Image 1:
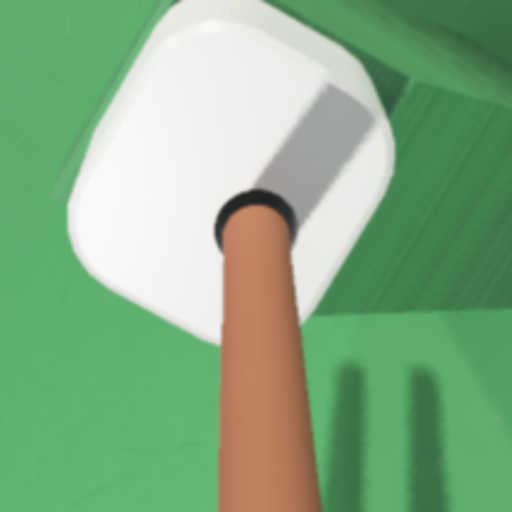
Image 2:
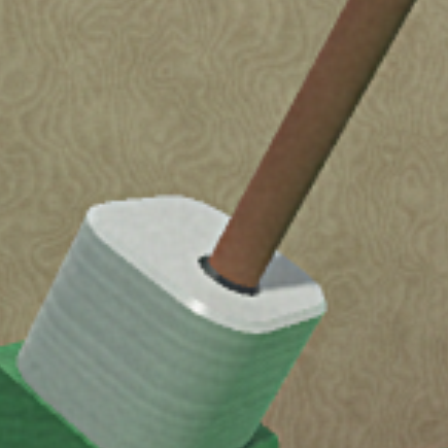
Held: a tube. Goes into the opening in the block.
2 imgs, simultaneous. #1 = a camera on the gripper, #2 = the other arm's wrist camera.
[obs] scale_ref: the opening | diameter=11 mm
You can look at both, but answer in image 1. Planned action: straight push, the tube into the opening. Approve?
Yes. It's lined up and straight, so slide it straight in.
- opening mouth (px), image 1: (256, 230)
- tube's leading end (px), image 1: (256, 238)
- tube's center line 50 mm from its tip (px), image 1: (263, 386)
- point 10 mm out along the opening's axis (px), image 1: (257, 253)
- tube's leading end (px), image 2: (233, 270)
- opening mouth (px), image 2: (230, 275)
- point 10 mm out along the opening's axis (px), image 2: (259, 221)
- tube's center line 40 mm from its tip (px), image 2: (359, 40)
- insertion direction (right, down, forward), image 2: [-0.45, 0.82, 0.36]
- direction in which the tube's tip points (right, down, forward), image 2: [-0.45, 0.82, 0.36]
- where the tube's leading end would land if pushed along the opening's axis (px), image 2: (230, 277)
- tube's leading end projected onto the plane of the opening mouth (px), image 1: (256, 235)
